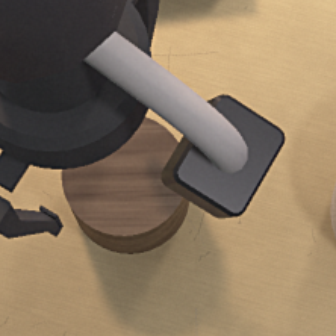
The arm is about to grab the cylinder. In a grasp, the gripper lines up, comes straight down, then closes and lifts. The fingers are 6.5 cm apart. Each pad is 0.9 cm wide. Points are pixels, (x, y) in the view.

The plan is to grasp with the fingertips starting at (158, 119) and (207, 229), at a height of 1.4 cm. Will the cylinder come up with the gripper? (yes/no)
no
